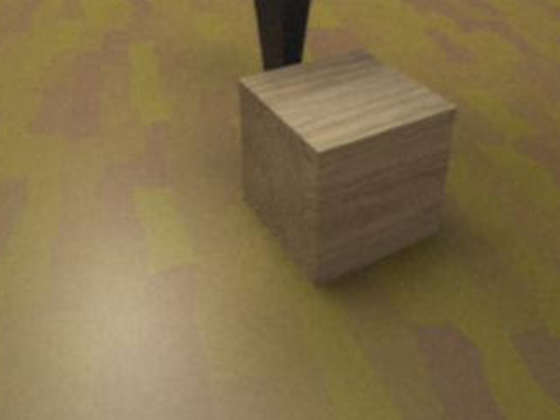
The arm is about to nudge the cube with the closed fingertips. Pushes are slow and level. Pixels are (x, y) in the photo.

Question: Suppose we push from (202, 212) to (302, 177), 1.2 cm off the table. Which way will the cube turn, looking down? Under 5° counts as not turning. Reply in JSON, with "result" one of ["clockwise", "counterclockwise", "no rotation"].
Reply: {"result": "clockwise"}
